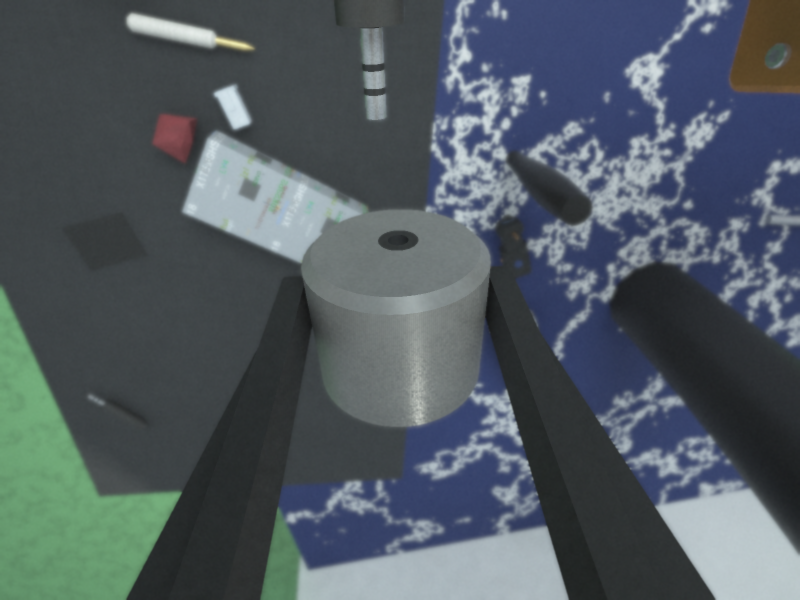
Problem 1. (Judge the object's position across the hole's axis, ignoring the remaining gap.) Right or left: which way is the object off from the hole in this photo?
It's off to the left.
